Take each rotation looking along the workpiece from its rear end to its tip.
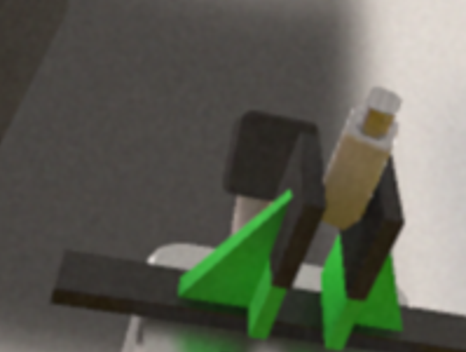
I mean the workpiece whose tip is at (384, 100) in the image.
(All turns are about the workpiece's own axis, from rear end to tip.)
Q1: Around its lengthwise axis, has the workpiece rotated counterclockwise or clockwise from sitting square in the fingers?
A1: Counterclockwise
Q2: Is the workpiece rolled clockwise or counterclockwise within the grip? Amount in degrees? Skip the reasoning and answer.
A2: Counterclockwise, 18.1 degrees
